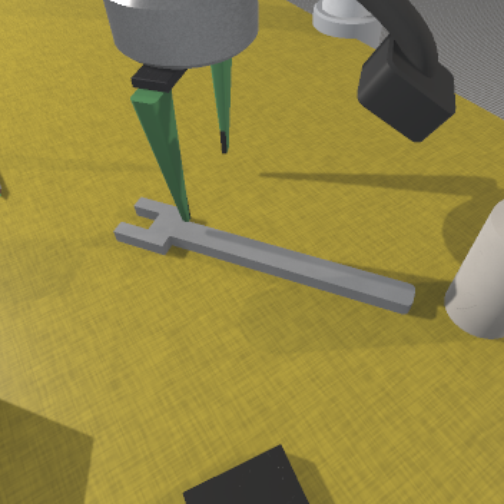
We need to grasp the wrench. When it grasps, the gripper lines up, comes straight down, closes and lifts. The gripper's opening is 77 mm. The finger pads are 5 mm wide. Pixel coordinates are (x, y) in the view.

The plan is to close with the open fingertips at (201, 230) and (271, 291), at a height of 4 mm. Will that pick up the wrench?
No.
